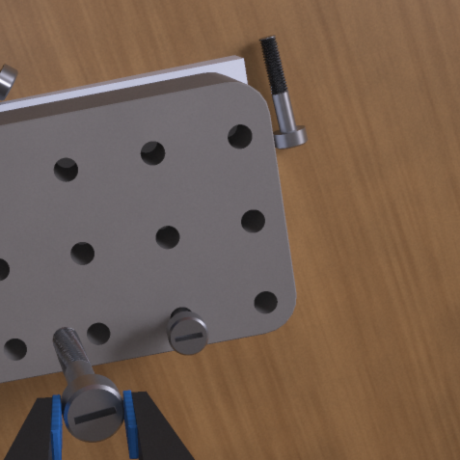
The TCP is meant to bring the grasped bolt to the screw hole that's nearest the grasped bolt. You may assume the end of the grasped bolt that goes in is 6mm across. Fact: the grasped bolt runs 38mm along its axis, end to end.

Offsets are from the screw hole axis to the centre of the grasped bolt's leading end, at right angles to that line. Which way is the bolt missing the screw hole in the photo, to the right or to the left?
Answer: It's missing it to the left.
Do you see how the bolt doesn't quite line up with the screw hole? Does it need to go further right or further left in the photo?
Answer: It needs to go further right.
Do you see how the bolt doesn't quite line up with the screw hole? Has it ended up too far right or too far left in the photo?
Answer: It's ended up too far left.
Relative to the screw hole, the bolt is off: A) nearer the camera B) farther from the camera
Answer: B
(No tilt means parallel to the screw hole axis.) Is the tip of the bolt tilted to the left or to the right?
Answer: The tip is tilted to the left.
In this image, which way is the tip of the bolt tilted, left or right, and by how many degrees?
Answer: Left, 8 degrees
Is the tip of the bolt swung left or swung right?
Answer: It's swung left.
